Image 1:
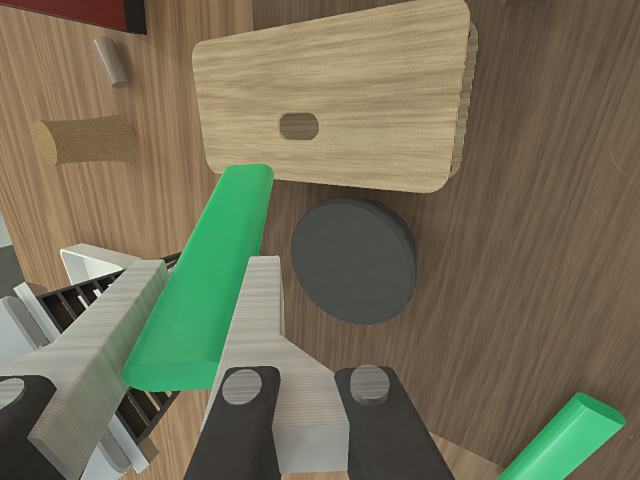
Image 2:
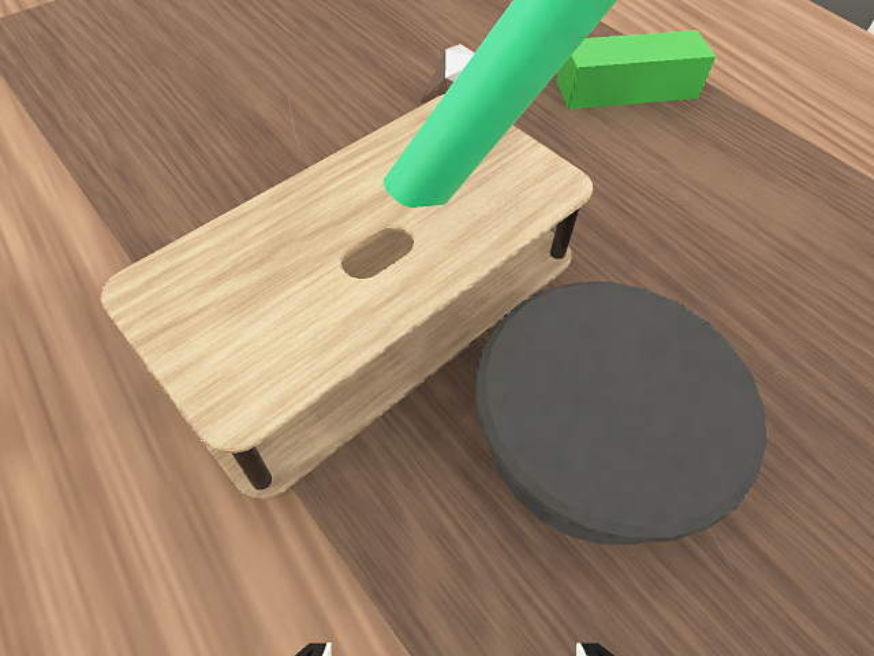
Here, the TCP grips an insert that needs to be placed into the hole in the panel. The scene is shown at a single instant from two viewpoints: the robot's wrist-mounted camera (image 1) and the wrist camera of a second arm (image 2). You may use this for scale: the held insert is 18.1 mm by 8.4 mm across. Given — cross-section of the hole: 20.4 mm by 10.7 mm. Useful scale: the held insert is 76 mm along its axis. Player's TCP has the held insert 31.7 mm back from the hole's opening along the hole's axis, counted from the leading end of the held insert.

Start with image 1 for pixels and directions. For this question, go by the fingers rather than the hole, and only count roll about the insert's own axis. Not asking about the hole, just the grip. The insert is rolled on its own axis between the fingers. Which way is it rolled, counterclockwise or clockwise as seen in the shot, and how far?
Counterclockwise, 2°

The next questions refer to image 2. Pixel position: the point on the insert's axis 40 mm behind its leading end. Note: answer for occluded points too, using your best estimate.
[555, 14]

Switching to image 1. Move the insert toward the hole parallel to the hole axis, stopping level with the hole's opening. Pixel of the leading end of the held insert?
[297, 164]

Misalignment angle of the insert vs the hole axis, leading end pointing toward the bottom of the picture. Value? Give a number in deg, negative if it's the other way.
-20

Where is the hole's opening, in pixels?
[297, 126]

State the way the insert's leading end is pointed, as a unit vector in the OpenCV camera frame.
[-0.03, -0.60, 0.80]

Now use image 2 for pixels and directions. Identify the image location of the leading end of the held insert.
[417, 190]

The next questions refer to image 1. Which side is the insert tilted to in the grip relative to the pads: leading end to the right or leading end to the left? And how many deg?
0°

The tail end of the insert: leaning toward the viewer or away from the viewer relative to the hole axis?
Toward

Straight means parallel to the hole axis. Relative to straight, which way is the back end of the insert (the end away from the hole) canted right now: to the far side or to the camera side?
Camera side

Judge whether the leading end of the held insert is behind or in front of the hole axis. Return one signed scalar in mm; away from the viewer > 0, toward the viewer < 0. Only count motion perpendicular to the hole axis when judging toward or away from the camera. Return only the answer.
2.6

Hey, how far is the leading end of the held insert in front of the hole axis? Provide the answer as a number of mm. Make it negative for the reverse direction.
-2.6

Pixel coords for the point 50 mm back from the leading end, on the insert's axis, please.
[215, 269]

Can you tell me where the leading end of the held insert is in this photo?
[248, 175]

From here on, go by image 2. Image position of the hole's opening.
[377, 250]

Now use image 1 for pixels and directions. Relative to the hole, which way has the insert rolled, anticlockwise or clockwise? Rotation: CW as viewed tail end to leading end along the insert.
Clockwise

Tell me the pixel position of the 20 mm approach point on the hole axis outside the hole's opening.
[267, 128]

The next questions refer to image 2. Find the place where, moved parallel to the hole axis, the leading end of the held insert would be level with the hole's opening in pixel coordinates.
[417, 288]

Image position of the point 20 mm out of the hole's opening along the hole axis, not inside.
[373, 191]

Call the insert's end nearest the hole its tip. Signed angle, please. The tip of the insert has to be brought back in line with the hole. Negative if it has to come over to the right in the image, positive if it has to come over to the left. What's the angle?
-34°
